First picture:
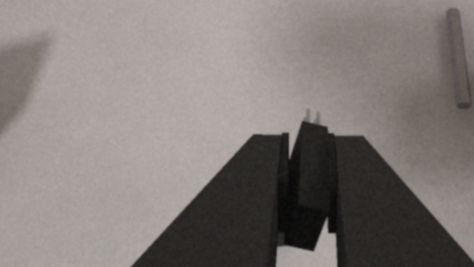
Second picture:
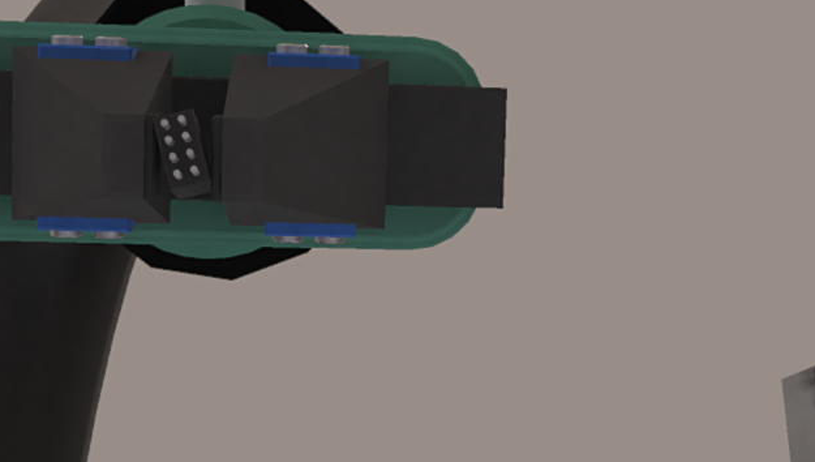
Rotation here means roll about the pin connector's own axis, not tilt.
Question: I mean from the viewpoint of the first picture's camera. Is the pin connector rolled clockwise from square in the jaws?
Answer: Yes

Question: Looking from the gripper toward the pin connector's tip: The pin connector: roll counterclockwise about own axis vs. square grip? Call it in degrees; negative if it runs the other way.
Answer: -15

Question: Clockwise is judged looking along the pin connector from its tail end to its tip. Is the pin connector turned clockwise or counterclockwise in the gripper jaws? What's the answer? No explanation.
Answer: Clockwise
